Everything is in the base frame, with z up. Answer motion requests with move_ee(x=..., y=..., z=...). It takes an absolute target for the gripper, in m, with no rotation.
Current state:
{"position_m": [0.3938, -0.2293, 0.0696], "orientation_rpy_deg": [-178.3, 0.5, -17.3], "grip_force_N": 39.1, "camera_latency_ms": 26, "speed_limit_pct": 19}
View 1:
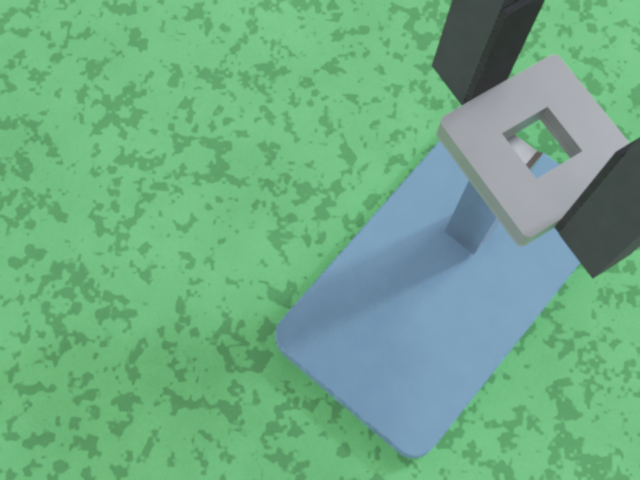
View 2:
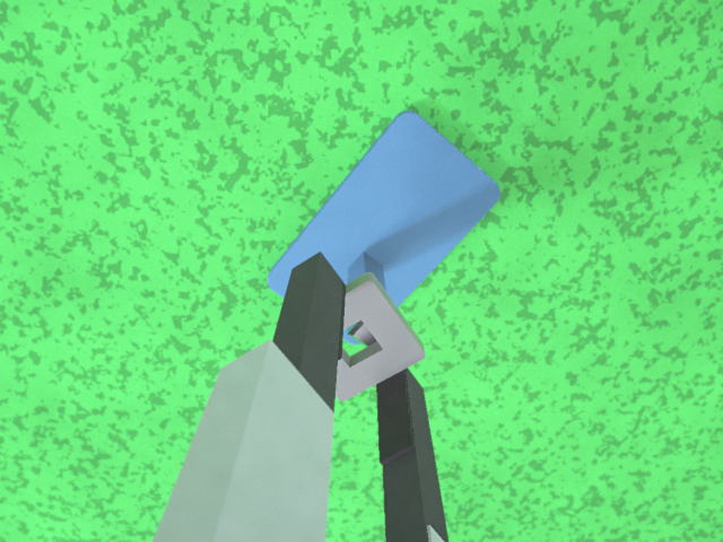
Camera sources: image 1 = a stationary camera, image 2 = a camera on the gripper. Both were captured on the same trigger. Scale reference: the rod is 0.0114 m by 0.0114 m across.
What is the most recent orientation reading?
[-178.3, 0.5, -17.3]

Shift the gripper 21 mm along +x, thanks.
move_ee(x=0.4148, y=-0.2293, z=0.0696)

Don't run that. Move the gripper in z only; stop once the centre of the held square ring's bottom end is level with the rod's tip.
move_ee(x=0.3938, y=-0.2293, z=0.0688)
